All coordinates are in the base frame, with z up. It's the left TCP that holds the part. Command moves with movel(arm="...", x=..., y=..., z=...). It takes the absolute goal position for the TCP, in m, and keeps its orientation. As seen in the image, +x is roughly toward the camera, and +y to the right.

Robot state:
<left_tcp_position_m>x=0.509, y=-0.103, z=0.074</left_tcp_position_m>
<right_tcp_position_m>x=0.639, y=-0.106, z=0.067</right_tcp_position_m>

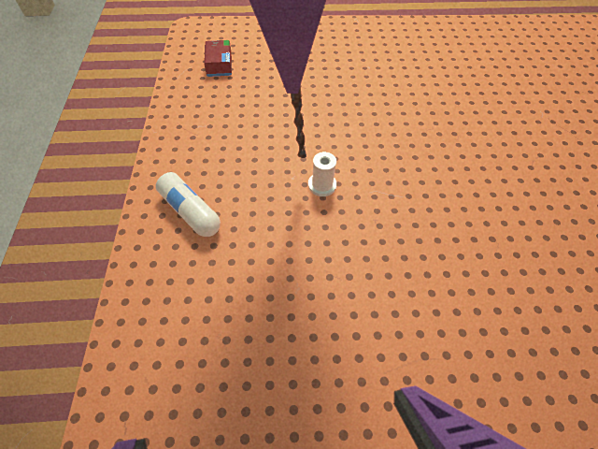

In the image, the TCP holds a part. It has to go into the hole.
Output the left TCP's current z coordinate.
0.074 m
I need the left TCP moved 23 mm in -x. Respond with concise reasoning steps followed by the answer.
Now at x=0.509, y=-0.103, z=0.074
Move by x=-0.023, y=0.000, z=0.000
x: 0.509 - 0.023 = 0.486
y: -0.103 + 0.000 = -0.103
z: 0.074 + 0.000 = 0.074
Final answer: movel(arm="left", x=0.486, y=-0.103, z=0.074)
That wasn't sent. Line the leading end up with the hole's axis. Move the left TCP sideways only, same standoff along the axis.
movel(arm="left", x=0.511, y=-0.090, z=0.074)
